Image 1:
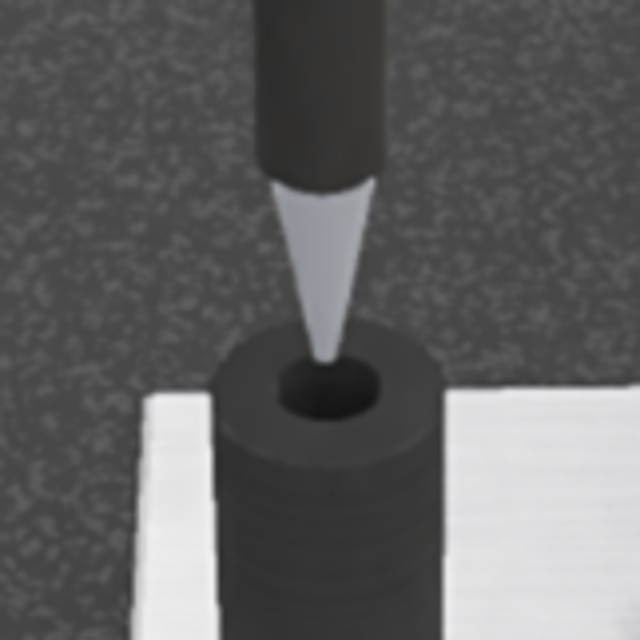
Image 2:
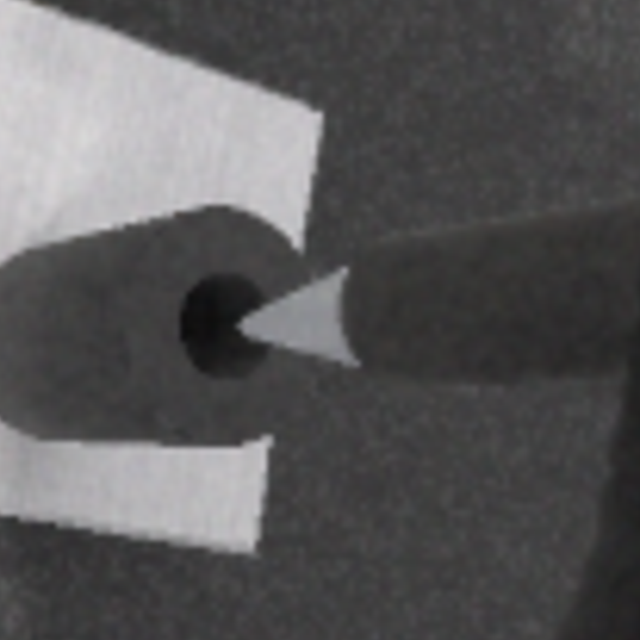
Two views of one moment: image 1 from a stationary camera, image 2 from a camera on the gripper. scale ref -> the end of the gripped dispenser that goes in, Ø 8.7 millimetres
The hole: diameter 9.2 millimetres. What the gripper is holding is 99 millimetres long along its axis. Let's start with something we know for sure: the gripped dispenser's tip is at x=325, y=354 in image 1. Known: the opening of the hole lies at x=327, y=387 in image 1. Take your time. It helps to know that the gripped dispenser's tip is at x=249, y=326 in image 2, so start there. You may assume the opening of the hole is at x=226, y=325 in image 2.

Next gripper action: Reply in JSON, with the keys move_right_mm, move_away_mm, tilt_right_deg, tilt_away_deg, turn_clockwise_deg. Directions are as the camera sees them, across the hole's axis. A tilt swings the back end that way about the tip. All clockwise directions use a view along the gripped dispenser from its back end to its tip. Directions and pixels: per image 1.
{"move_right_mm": 0.2, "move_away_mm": 0.1, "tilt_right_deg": 0, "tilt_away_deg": 0, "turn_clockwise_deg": 0}
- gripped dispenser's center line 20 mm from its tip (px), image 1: x=322, y=157
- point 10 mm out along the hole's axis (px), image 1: x=326, y=291
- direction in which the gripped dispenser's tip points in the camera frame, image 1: [0.01, 0.84, 0.55]
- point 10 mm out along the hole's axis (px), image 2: x=292, y=319
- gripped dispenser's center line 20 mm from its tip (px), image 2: x=399, y=311
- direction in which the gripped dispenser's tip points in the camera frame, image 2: [-0.74, 0.06, 0.67]
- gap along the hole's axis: 4 mm
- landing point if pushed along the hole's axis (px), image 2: x=227, y=328
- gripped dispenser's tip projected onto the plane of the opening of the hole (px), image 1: x=325, y=387
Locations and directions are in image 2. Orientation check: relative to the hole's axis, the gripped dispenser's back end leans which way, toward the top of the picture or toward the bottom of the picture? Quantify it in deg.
0°
